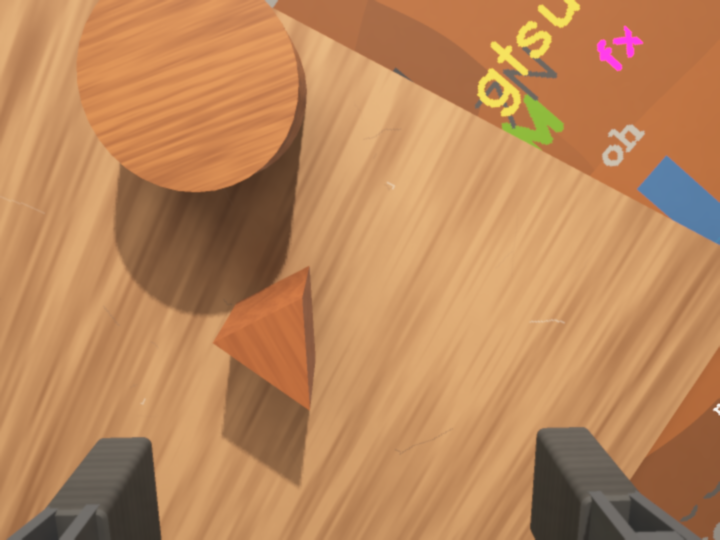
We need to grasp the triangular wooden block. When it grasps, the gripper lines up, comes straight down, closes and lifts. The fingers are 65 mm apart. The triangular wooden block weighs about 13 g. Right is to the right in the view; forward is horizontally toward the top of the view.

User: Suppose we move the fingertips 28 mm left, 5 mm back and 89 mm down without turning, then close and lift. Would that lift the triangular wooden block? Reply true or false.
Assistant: true

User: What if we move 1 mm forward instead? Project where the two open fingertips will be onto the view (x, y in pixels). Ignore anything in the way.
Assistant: (156, 486) and (531, 476)
